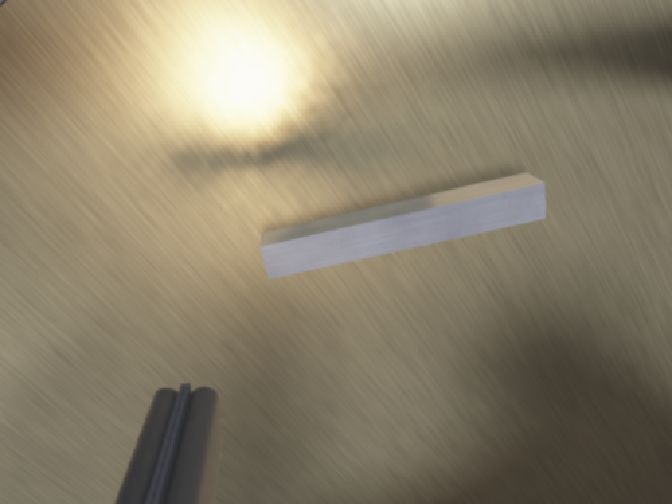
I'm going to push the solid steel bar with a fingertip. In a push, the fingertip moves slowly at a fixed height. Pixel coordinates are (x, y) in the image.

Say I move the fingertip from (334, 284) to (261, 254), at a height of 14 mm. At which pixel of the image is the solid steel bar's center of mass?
(397, 225)

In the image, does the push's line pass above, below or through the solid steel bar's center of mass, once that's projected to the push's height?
Below it

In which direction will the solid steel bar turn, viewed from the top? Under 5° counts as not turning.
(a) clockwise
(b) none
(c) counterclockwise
a
